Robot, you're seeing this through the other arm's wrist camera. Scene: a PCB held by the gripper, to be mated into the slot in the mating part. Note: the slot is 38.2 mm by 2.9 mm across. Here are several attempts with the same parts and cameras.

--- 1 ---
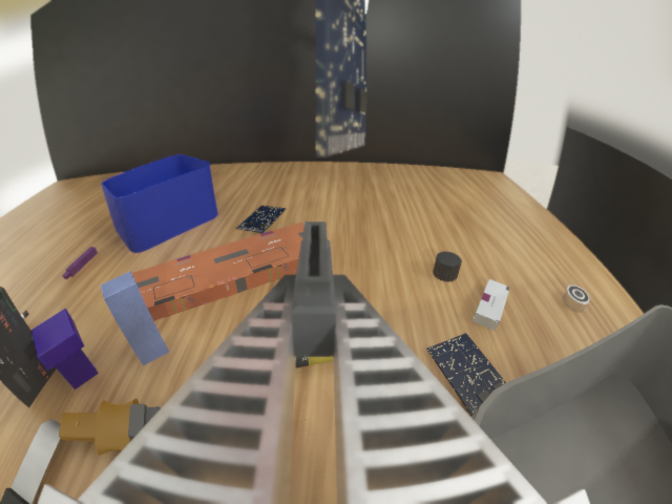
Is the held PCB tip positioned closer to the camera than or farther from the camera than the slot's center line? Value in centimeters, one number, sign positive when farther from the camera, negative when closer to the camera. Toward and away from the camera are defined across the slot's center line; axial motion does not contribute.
-0.80
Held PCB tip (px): [346, 150]
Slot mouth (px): [314, 244]
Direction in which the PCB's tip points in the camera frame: [0.00, 0.93, 0.38]
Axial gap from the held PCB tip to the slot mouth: 2.80 cm

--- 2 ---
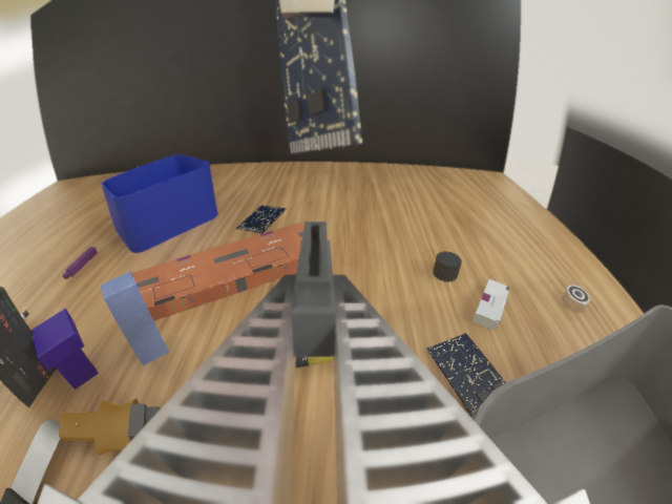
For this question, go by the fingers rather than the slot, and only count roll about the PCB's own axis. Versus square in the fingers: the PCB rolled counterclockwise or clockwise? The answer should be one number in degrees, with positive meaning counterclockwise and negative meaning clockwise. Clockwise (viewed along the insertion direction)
+30.1
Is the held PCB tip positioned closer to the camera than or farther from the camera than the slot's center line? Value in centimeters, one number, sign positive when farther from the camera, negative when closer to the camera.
+0.27
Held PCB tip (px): [319, 150]
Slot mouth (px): [314, 244]
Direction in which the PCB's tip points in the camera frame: [0.10, 0.96, 0.27]
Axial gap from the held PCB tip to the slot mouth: 2.70 cm

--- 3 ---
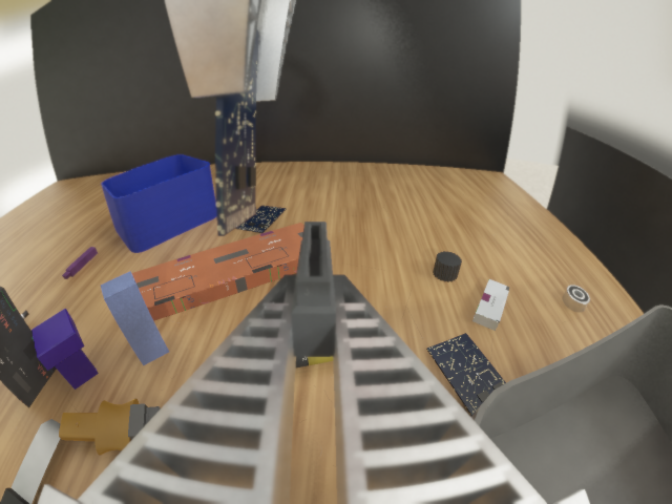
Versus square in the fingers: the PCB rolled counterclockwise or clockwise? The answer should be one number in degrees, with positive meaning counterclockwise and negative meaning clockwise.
+0.2
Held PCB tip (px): [240, 223]
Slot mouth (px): [314, 244]
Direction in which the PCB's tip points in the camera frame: [-0.01, 0.97, 0.22]
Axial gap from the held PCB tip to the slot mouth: 0.73 cm

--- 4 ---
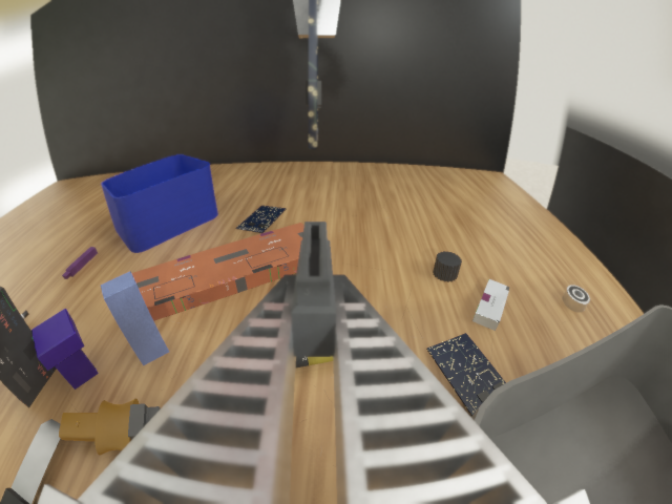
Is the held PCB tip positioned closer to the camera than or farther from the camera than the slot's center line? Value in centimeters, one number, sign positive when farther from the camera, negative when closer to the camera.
0.00
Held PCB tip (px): [314, 143]
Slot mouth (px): [314, 244]
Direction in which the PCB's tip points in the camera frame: [0.00, 0.93, 0.38]
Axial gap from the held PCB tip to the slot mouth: 2.91 cm

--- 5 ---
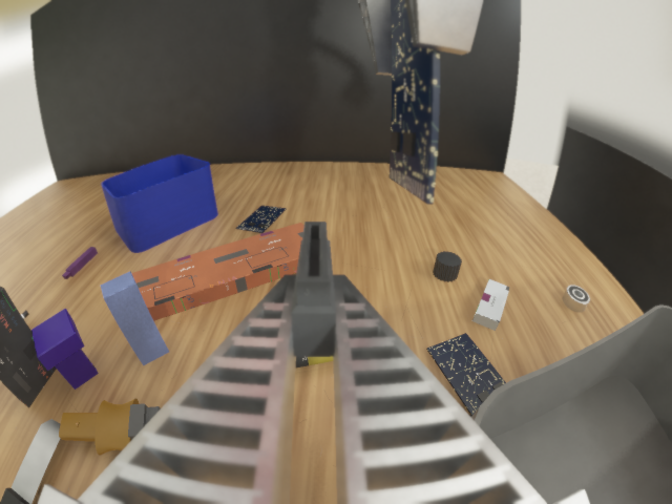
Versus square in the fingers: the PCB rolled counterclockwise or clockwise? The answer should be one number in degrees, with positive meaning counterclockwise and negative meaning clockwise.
0.0
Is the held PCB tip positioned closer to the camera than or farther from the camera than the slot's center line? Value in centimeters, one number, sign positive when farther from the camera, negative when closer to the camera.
+0.42
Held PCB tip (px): [406, 188]
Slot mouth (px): [314, 244]
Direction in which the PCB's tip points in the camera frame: [0.00, 0.93, 0.36]
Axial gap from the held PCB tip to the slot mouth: 1.69 cm
